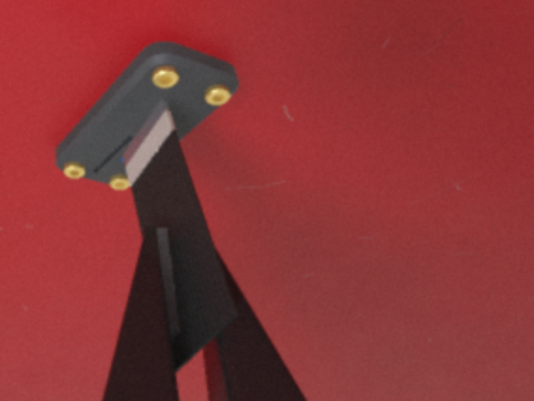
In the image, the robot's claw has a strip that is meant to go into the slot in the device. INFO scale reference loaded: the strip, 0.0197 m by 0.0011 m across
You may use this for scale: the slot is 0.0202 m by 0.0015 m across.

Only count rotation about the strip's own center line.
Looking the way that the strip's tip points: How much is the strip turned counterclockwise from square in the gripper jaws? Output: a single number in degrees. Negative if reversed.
-25

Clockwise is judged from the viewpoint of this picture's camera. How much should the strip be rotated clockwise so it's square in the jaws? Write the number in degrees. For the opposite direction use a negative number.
-25

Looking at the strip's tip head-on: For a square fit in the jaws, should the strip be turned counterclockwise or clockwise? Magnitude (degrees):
Clockwise, 25°

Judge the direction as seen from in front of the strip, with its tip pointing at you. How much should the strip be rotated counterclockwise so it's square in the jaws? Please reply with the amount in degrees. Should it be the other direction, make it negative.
-25
